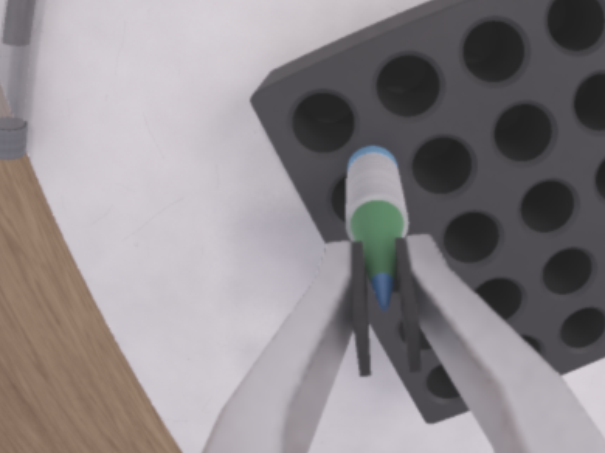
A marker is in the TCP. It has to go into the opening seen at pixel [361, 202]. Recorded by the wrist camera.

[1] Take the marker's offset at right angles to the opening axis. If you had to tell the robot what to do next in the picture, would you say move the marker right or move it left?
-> I'd say move it left.

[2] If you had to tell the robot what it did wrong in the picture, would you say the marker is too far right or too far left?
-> I'd say it's too far right.

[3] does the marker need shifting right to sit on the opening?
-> no

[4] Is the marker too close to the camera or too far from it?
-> Too close

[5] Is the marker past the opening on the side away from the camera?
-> No
